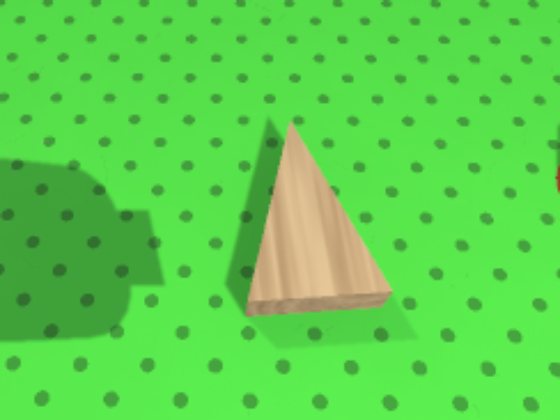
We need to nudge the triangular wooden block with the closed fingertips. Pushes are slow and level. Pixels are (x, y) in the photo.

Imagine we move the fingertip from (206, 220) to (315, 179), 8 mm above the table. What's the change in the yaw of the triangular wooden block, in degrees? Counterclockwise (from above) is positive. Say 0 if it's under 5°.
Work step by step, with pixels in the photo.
In the photo, it goes mostly right.
The center of mass is at (306, 240).
The push's line passes above the center of mass.
Pushing right, above the center of mass, turns it clockwise.
Answer: -33
